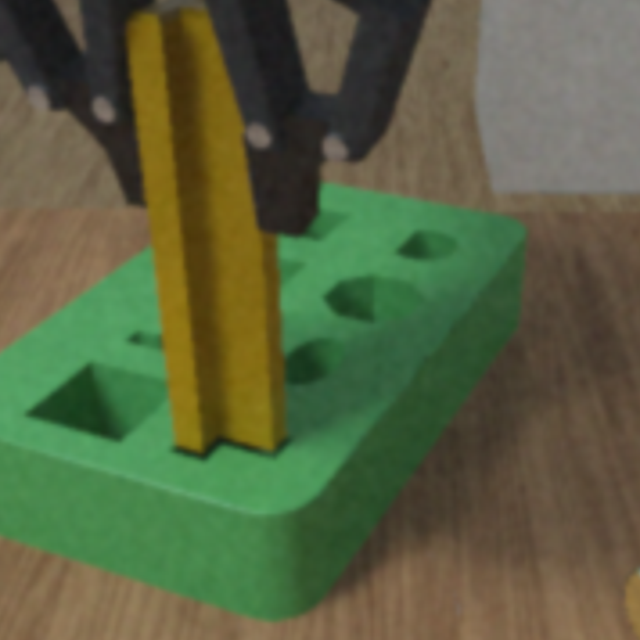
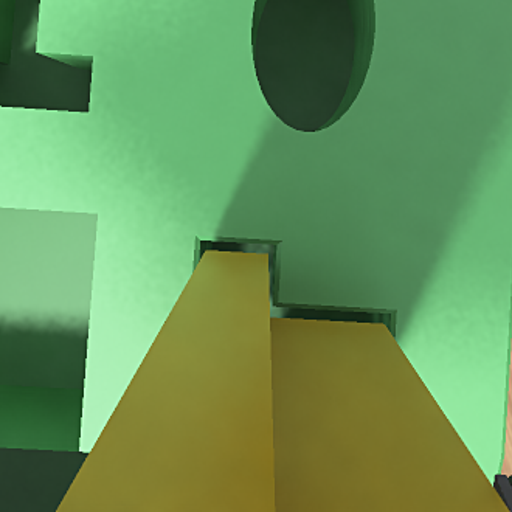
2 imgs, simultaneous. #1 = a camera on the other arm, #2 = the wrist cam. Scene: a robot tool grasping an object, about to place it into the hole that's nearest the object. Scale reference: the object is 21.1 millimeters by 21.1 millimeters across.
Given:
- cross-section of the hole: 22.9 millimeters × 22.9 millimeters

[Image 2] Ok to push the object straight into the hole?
Yes. It's lined up and straight, so guide it straight in.

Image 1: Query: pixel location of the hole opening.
[239, 436]

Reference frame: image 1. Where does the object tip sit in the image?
[239, 435]

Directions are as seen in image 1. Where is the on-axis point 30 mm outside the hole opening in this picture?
[230, 320]

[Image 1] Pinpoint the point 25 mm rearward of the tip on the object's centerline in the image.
[232, 340]

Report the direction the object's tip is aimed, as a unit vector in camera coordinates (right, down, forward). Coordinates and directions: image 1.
[-0.01, 0.79, 0.61]

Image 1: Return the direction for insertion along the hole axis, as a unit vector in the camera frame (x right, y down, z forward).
[0.00, 0.79, 0.61]

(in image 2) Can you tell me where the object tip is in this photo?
[290, 346]

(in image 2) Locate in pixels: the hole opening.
[291, 345]

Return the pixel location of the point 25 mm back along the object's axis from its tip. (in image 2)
[297, 401]

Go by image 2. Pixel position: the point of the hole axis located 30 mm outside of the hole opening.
[299, 417]

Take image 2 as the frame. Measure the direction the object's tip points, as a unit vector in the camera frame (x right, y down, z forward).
[-0.06, 0.05, 1.00]

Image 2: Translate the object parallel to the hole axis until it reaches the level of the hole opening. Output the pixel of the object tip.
[290, 345]

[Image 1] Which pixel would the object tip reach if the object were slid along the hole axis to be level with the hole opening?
[239, 436]
